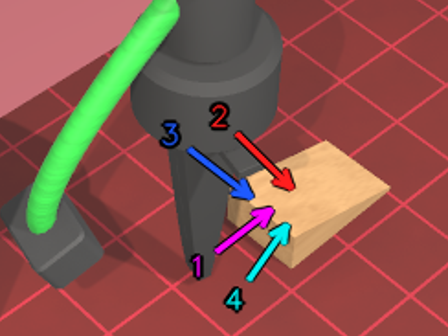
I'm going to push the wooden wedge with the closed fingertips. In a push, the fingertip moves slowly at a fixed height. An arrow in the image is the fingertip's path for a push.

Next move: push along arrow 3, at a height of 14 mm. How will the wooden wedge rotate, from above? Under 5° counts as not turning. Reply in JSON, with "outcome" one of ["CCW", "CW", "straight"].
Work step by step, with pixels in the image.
The push goes from [190, 150] to [249, 196].
In the image, it goes mostly right.
The center of mass is at [297, 203]. Projected to the push's height, it's at [297, 198].
The push's line passes below the center of mass.
Pushing right, below the center of mass, turns it counterclockwise.
Answer: {"outcome": "CCW"}
